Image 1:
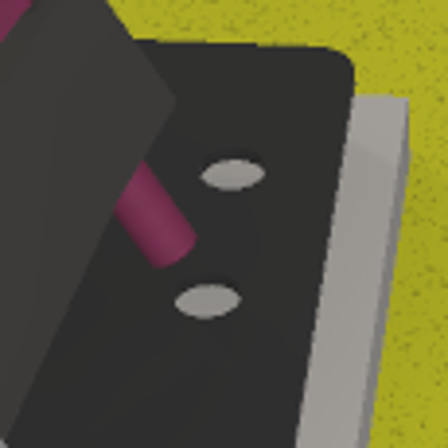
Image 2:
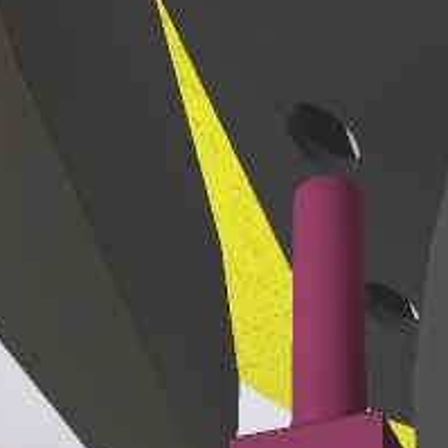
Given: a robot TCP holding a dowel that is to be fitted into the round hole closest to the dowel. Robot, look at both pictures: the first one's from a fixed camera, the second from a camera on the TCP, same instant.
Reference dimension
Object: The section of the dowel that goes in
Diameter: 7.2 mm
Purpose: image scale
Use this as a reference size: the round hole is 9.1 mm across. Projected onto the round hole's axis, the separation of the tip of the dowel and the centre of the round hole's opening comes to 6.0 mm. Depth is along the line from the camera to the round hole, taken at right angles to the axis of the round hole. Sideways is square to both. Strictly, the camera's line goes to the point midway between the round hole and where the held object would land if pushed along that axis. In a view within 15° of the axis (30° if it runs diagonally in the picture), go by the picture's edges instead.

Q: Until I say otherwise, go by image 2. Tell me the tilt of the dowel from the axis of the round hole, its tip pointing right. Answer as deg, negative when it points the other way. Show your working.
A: Tip at [329, 197]
20 mm back along its center line: [329, 362]
If it were straight, that would be at [227, 346]
The difference has a component of 90.1 px right
At about 10.31 px/mm, that's 90.1 / 10.31 = 8.7 mm
Its tail end leans asin(8.7 / 20) = 26° that way, so its tip points left
So: -26
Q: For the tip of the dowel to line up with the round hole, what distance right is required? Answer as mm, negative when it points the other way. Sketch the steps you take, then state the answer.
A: Tip at [329, 197], round hole at [322, 139]
Gap along the axis ≈ 6.0 mm
Pushed straight in, it lands at [357, 155]
Its miss has a component of 39.1 px right
Scale that way ≈ 9.75 px/mm
Offset = 39.1 / 9.75 = 4.0 mm
So: -4.0
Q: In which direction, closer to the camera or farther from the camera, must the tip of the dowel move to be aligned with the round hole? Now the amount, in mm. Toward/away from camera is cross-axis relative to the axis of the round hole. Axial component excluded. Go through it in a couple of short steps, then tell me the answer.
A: Image 2: tip at [329, 197], round hole at [322, 139]
Image 1: tip at [174, 251], round hole at [207, 294]
Let g be the gap along the axis, d the offset away from image 2's camera, and s the offset to the right in image 2
s ≈ 4.0 mm
In image 2 it looks 4.0 mm out along the axis: 0.84 g + 0.54 d - 0.01 s = 4.0
In image 1 it looks -3.8 mm across the axis (right is positive): 0.79 d - 0.61 s = -3.8
Solving: g = 5.9 mm, d = -1.7 mm
So: Farther, 1.7 mm
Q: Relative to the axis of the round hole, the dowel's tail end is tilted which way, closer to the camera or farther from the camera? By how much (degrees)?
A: Closer, 17°
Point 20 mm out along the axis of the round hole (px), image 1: [199, 175]
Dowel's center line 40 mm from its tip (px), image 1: [6, 16]
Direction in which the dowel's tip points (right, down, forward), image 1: [0.49, 0.76, 0.42]
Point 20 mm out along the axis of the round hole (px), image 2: [222, 282]
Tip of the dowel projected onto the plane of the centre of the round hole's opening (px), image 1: [177, 286]
